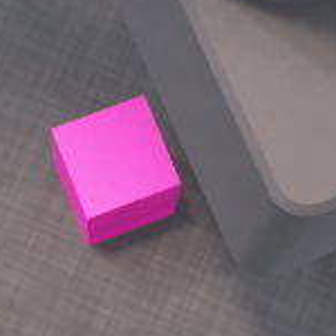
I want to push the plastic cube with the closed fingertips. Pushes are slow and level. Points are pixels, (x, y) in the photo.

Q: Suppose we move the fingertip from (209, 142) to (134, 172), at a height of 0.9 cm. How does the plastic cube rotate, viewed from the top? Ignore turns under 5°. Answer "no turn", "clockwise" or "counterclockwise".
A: no turn

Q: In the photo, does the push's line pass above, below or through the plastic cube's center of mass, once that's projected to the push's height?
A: Through it

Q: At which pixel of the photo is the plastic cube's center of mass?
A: (114, 173)

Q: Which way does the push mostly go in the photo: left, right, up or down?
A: left
